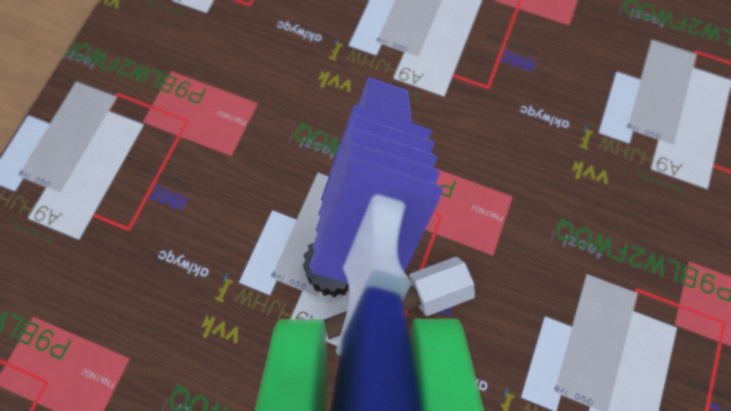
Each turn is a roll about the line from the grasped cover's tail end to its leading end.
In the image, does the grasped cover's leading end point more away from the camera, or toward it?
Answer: Away
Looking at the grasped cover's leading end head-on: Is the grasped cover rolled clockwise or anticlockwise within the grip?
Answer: Anticlockwise
